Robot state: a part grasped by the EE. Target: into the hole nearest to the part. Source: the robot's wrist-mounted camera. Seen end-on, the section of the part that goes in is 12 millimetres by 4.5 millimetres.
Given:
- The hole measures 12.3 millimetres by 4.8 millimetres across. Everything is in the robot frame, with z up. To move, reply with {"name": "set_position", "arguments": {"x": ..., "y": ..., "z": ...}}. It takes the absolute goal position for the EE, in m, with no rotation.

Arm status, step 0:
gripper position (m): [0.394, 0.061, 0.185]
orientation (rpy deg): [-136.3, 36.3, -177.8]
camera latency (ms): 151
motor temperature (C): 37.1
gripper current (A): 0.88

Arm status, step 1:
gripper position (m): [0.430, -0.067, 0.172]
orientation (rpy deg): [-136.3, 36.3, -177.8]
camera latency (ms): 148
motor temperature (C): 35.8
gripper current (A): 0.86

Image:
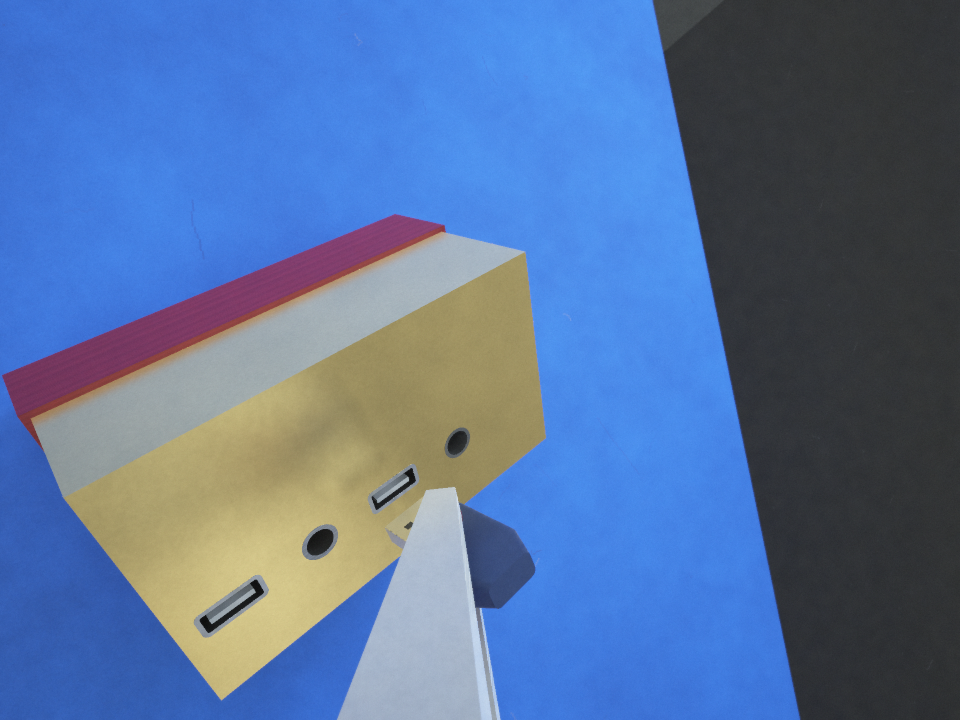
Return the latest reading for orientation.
[-136.3, 36.3, -177.8]

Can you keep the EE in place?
{"name": "set_position", "arguments": {"x": 0.430, "y": -0.067, "z": 0.172}}
